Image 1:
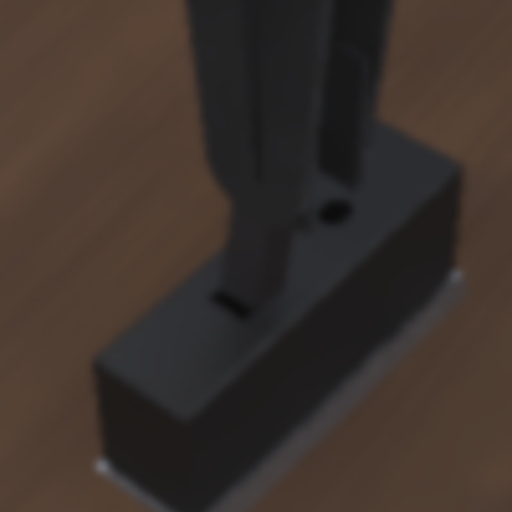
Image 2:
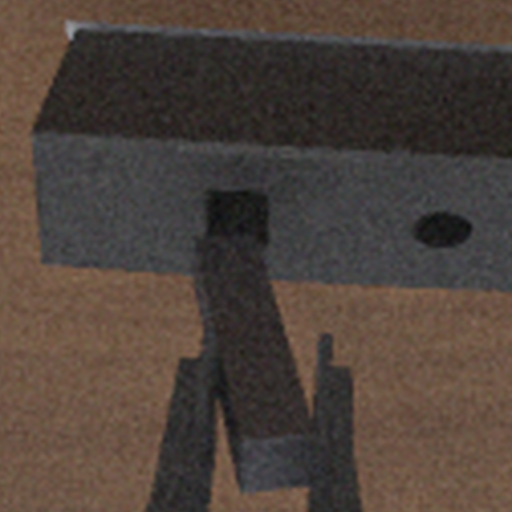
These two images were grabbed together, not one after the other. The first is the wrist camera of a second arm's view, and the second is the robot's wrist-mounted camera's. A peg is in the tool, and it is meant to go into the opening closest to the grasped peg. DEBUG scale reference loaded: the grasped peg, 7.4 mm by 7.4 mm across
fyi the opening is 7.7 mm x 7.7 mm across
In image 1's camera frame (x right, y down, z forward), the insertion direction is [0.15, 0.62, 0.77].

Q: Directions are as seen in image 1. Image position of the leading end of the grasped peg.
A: (251, 291)
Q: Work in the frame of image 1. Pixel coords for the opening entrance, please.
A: (241, 295)
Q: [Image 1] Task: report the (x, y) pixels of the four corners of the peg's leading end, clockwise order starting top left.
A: (219, 290), (248, 272), (284, 292), (255, 311)
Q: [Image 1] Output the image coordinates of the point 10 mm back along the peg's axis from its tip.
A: (259, 239)
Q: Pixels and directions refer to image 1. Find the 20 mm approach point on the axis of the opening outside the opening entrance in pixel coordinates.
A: (239, 206)
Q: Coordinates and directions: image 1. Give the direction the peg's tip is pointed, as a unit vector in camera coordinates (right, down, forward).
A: [-0.01, 0.75, 0.66]
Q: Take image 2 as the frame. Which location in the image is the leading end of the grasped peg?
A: (224, 259)
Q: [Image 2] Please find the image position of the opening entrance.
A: (237, 219)
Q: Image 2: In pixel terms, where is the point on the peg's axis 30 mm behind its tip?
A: (269, 433)
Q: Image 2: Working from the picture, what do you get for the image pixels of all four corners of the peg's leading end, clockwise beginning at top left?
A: (193, 236), (255, 231), (254, 281), (193, 286)
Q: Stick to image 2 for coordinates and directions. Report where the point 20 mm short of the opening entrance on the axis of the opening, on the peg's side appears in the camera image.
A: (223, 325)
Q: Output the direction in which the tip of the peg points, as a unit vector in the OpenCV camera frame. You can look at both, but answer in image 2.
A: [-0.19, -0.45, 0.87]
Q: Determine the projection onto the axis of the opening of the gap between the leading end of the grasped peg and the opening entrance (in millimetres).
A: 4.0 mm
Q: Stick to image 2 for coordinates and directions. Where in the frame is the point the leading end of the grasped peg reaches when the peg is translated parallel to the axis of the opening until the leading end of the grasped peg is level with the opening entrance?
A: (227, 239)
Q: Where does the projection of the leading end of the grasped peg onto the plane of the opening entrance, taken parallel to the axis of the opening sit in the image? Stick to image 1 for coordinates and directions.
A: (252, 308)
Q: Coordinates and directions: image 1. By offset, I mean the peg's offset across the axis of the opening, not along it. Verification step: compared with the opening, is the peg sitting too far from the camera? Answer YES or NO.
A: NO
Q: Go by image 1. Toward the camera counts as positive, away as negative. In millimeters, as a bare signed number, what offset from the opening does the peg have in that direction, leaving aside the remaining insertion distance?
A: 2.9
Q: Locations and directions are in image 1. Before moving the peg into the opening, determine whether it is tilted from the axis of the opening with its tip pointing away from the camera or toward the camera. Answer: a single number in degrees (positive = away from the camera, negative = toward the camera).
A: -10.8
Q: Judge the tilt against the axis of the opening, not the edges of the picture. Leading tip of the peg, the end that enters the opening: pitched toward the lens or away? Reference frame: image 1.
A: Toward the lens
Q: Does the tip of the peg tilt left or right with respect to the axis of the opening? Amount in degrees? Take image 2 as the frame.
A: Left, 13.3 degrees
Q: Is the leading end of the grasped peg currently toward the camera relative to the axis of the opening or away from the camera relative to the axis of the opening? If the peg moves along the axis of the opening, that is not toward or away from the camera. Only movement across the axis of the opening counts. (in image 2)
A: Away
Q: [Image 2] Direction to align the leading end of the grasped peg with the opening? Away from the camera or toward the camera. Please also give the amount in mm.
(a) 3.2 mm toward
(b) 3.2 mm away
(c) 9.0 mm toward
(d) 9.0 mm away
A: a
